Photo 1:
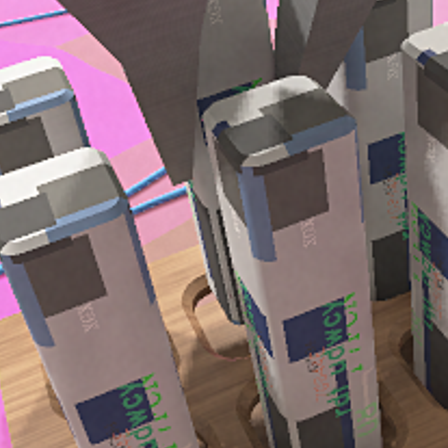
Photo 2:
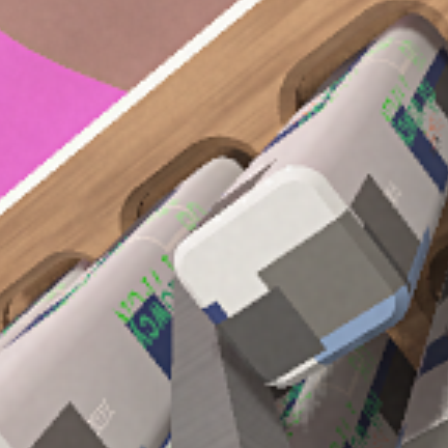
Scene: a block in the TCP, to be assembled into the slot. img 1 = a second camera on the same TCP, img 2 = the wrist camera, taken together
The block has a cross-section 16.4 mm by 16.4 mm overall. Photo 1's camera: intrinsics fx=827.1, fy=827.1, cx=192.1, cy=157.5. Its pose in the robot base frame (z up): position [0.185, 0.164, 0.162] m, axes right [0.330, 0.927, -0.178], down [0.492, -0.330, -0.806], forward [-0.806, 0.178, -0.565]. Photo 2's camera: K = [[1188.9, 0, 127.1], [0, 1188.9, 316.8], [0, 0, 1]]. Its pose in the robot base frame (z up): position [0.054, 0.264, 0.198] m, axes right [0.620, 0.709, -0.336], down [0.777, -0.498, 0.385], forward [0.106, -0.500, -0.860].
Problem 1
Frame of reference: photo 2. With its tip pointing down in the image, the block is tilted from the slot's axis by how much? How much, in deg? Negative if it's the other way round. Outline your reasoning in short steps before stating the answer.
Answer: Tip at (220, 226)
50 mm back along its center line: (91, 380)
If it were straight, that would be at (91, 380)
The difference has a component of 0.5 px down in the image
At about 8.57 px/mm, that's 0.5 / 8.57 = 0.1 mm
Its rear end leans asin(0.1 / 50) = 0° that way
Final answer: 0
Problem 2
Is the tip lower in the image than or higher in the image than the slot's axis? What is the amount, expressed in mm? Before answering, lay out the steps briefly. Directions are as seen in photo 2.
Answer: Tip at (220, 226), slot at (217, 237)
Gap along the axis ≈ 1.4 mm
Pushed straight in, it lands at (223, 223)
Its miss has a component of 14.5 px up in the image
Scale that way ≈ 6.66 px/mm
Offset = 14.5 / 6.66 = 2.2 mm
Final answer: 2.2 mm higher
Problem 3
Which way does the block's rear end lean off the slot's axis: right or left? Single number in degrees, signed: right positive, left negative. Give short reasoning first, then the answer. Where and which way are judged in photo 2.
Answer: Tip at (220, 226)
50 mm back along its center line: (91, 380)
If it were straight, that would be at (91, 380)
The difference has a component of 0.1 px right
At about 9.1 px/mm, that's 0.1 / 9.1 = 0.0 mm
Its rear end leans asin(0.0 / 50) = 0° that way
Final answer: 0
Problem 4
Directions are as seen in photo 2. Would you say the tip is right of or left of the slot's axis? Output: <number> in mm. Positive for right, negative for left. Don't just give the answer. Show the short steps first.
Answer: Tip at (220, 226), slot at (217, 237)
Gap along the axis ≈ 1.4 mm
Pushed straight in, it lands at (223, 223)
Its miss has a component of 5.4 px right
Scale that way ≈ 6.87 px/mm
Offset = 5.4 / 6.87 = 0.8 mm
Final answer: 0.8
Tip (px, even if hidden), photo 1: (257, 290)
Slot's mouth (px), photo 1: (251, 302)
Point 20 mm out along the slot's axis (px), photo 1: (236, 226)
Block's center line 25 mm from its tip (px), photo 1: (238, 192)
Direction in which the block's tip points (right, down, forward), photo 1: [0.18, 0.80, 0.57]
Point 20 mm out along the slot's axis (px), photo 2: (174, 288)
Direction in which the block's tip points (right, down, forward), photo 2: [0.34, -0.39, 0.86]
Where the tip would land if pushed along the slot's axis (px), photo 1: (258, 295)
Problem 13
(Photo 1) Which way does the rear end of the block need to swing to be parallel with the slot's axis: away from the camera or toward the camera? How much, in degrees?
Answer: 0°
